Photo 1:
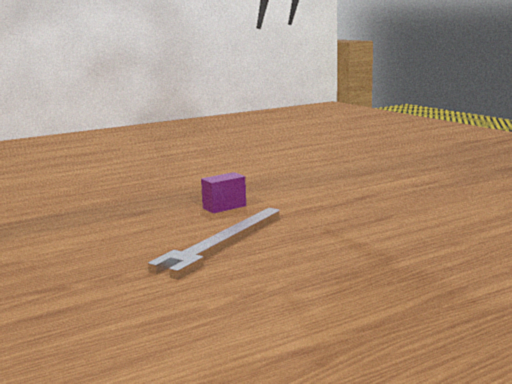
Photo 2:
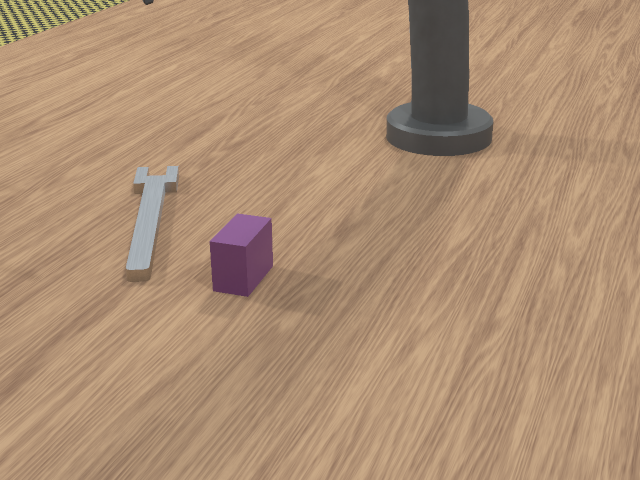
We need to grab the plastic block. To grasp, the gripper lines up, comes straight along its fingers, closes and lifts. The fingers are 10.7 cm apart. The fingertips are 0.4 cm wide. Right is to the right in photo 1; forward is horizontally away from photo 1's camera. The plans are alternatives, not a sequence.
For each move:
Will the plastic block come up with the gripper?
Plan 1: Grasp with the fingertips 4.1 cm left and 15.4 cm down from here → No
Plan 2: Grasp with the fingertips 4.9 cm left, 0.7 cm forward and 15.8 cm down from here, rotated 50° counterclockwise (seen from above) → Yes
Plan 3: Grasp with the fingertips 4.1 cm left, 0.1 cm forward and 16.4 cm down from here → No
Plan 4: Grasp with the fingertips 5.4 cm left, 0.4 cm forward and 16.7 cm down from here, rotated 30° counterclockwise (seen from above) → Yes
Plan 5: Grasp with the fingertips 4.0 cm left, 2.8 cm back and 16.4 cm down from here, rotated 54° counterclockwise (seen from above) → Yes
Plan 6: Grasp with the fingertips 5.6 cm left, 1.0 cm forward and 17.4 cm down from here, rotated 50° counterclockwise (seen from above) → Yes
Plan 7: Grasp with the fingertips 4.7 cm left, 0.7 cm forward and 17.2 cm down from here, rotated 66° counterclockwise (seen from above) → Yes
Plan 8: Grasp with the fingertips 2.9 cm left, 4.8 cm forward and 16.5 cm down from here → No
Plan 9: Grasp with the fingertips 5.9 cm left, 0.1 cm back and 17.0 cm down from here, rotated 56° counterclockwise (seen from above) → Yes
